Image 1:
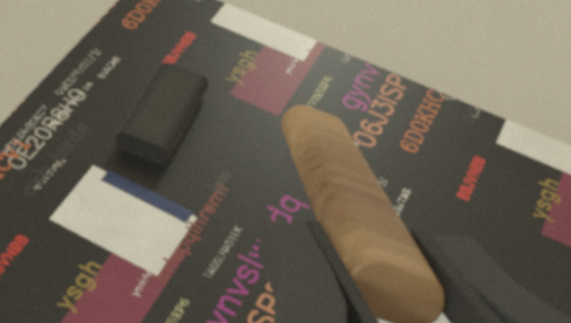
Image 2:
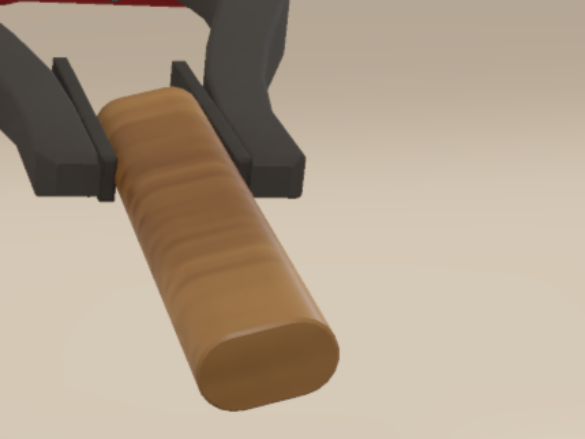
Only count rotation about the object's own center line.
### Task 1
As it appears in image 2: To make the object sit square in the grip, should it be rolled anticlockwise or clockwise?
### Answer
Clockwise

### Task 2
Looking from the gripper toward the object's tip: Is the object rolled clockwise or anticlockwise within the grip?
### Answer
Clockwise

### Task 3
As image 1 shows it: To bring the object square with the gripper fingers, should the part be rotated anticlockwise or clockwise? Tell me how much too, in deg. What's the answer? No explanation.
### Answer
Anticlockwise, 15°
